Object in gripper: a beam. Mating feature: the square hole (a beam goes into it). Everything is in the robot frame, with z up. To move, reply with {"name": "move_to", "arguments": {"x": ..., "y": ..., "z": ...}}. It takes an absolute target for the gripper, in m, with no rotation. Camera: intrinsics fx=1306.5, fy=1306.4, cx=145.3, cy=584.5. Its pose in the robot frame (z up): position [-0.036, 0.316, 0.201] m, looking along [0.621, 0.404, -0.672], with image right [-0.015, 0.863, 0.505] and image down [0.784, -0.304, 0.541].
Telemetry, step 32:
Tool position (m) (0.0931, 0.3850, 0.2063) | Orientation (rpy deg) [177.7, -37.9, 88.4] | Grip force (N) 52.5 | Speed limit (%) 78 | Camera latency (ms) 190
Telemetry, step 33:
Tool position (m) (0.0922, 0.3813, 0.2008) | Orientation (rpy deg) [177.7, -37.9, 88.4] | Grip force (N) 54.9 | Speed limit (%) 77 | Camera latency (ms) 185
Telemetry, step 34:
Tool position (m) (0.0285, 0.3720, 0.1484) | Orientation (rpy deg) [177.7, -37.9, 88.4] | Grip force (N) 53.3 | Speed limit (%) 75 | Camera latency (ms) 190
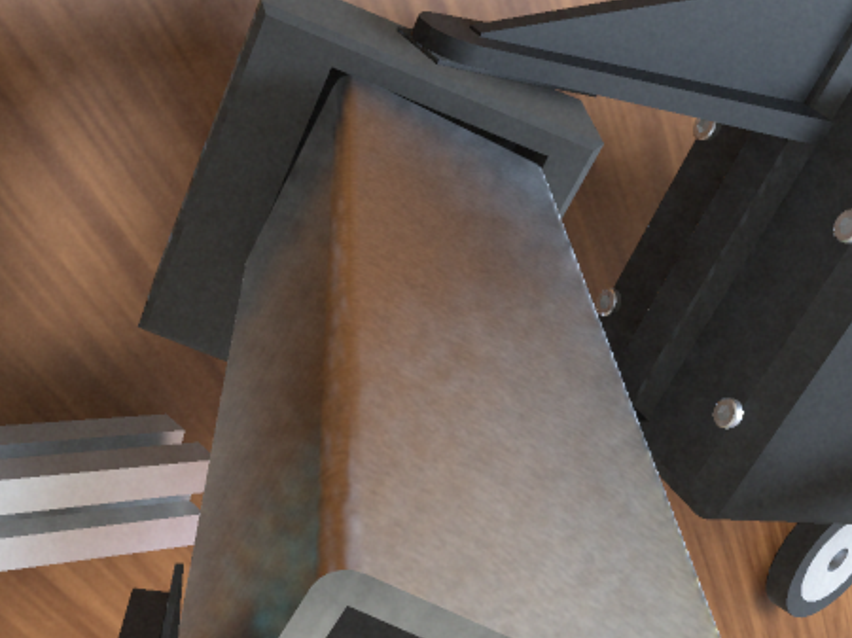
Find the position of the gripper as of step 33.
(0.0922, 0.3813, 0.2008)

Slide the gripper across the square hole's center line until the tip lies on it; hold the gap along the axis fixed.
{"name": "move_to", "arguments": {"x": 0.0285, "y": 0.3720, "z": 0.1484}}

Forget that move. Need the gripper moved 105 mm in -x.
{"name": "move_to", "arguments": {"x": -0.0765, "y": 0.3720, "z": 0.1484}}
